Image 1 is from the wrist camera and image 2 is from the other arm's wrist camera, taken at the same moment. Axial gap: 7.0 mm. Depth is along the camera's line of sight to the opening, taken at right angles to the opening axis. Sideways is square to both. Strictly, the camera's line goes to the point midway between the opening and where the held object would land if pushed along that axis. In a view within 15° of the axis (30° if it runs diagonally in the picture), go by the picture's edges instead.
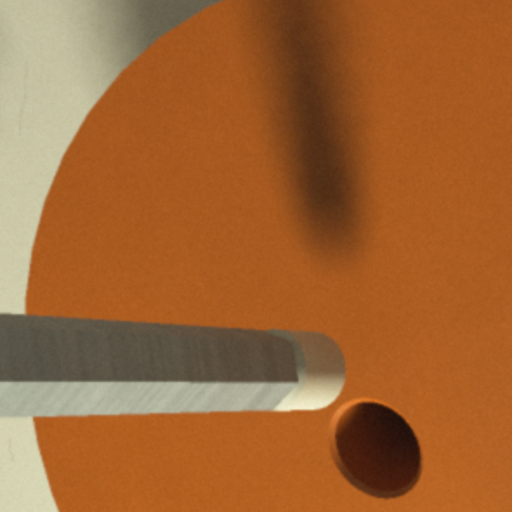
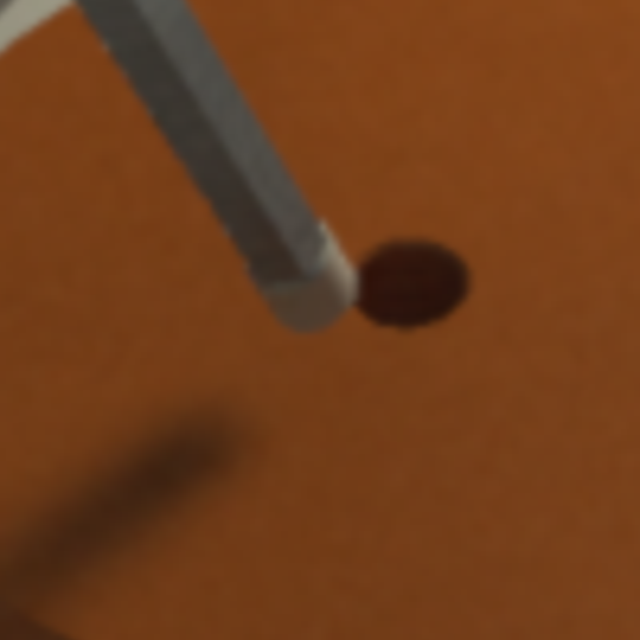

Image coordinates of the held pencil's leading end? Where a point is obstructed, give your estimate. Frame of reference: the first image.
[318, 370]
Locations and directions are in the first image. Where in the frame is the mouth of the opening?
[374, 449]
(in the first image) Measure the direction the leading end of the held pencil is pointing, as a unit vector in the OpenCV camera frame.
[0.57, 0.00, 0.82]
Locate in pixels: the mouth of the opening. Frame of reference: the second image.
[406, 283]
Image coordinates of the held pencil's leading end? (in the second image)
[316, 298]
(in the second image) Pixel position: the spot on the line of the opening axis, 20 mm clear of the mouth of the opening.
[395, 120]
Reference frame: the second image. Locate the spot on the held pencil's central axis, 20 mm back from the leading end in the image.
[243, 182]
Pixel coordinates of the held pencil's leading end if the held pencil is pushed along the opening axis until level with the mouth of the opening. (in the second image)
[321, 353]
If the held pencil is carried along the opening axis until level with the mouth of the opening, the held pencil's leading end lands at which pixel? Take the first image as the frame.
[352, 348]
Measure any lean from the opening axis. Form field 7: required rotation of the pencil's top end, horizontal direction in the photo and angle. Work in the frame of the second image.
Right, 15°
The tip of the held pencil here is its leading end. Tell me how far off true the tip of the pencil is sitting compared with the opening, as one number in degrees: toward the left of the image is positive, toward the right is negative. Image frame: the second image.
-15°
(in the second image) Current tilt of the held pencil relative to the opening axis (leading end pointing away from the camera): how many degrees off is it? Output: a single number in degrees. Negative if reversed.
14
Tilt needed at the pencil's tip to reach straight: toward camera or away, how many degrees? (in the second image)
Toward, 14°
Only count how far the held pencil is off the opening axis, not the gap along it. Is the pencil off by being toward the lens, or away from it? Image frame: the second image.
Toward the lens, 8 mm.
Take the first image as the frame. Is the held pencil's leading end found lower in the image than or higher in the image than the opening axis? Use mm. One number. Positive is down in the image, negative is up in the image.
-10
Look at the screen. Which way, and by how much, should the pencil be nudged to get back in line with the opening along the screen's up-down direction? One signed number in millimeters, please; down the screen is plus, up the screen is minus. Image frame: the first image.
+10 mm
